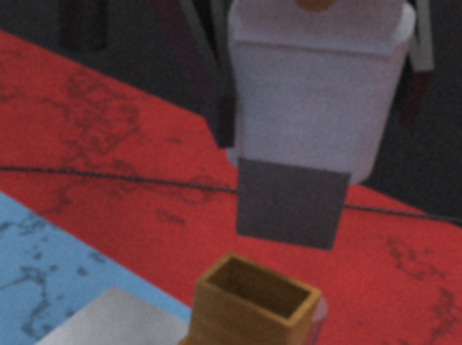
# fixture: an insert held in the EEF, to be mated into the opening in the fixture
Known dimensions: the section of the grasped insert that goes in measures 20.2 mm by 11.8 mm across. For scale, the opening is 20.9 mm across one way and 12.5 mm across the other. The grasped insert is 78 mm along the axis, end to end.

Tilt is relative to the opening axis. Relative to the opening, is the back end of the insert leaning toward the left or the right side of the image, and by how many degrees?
Toward the left side, 4 degrees

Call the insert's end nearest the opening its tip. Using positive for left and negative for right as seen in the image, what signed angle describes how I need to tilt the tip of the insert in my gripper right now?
4°

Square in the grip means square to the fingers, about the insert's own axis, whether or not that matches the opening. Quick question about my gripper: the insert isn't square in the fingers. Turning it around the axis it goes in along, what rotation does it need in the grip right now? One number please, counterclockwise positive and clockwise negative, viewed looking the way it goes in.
21°

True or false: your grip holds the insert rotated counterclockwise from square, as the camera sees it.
False

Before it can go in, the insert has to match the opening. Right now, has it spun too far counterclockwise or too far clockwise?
counterclockwise

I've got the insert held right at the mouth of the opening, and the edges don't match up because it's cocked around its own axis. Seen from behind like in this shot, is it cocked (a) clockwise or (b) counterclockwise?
b

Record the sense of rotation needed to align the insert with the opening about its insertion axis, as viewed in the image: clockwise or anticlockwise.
clockwise

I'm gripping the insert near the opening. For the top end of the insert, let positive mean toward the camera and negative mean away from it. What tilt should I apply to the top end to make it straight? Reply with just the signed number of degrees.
-20

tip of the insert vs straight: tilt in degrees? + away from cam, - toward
+20°

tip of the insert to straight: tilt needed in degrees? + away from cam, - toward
-20°

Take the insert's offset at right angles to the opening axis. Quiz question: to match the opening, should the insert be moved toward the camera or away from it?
Toward it

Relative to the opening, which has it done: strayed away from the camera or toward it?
away

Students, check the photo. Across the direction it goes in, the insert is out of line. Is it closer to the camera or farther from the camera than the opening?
Farther

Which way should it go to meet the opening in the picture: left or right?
Left
